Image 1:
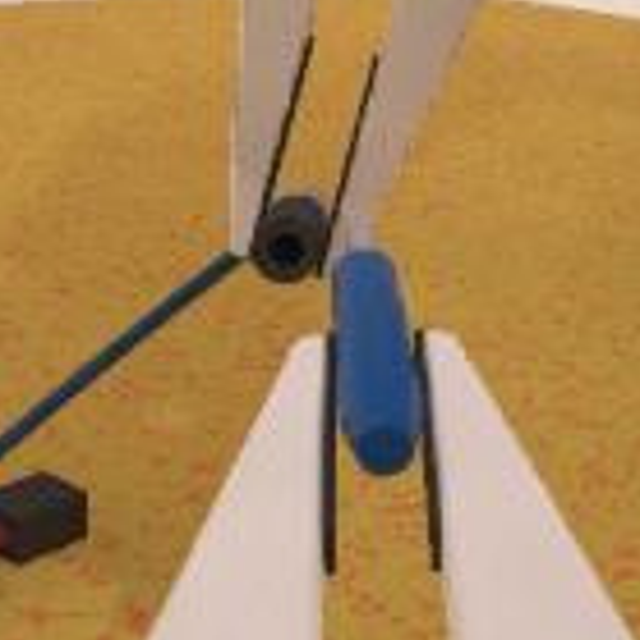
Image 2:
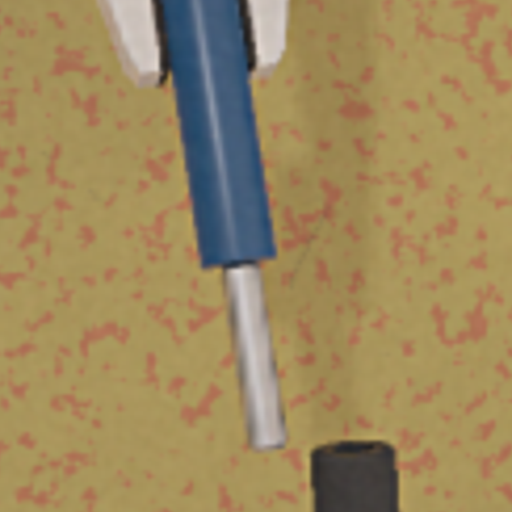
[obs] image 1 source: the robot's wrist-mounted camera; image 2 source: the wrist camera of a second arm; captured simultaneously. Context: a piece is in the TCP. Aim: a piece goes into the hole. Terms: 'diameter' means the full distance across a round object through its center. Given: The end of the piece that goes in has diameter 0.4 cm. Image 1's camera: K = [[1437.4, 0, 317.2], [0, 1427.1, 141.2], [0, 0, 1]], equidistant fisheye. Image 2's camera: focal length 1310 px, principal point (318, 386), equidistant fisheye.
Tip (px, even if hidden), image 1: (358, 229)
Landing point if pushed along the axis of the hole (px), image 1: (359, 227)
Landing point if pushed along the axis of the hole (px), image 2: (269, 464)
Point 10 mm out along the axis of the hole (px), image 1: (279, 264)
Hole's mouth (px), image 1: (285, 250)
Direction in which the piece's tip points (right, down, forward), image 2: [0.16, 0.99, 0.02]
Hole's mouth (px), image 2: (352, 448)
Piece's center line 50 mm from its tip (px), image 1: (379, 404)
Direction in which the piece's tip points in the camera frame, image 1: [-0.01, -0.25, 0.97]
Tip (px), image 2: (268, 450)
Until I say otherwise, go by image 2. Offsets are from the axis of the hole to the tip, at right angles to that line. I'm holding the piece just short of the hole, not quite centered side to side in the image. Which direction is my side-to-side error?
Leftward.
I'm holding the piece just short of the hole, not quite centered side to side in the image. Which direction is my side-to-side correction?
Rightward.
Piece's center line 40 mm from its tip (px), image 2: (205, 41)
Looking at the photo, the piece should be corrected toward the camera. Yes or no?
No
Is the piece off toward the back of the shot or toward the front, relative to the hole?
Toward the front
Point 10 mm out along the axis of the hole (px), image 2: (346, 348)
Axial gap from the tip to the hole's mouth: 1.4 mm
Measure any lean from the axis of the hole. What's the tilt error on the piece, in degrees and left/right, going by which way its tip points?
5° right
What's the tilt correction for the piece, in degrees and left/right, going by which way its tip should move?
5° left
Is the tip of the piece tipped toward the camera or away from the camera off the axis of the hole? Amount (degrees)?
Toward, 8 deg
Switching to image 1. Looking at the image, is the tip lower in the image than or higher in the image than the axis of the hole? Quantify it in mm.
Higher, 2.9 mm
